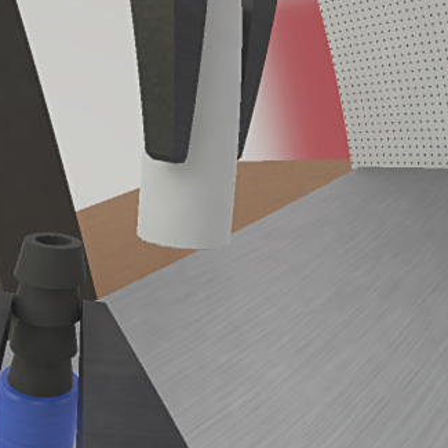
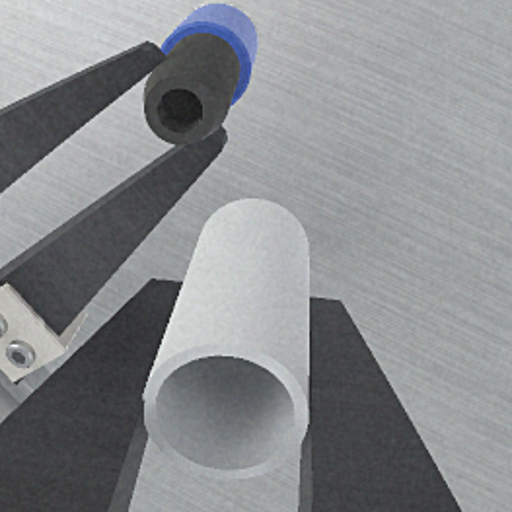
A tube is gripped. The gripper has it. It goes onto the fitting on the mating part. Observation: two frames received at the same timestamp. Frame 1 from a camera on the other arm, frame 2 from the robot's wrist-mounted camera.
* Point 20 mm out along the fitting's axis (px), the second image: [153, 158]
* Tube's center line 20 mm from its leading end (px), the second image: [242, 316]
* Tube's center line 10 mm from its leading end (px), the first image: [187, 178]
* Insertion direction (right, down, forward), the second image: [0.15, -0.41, 0.90]
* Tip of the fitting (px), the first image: [53, 240]
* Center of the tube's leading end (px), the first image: [183, 238]
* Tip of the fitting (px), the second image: [179, 110]
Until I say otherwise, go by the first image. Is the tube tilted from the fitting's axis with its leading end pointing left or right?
Right
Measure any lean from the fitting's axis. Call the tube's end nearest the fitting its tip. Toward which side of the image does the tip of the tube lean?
Right
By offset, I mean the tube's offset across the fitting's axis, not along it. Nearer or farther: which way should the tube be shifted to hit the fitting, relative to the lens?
Farther
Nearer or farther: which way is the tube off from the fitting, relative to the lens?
Nearer
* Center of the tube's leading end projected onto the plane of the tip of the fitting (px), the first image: [180, 257]
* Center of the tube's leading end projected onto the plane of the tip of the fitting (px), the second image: [254, 240]
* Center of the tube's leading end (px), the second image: [253, 250]
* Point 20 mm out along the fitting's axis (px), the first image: [62, 123]
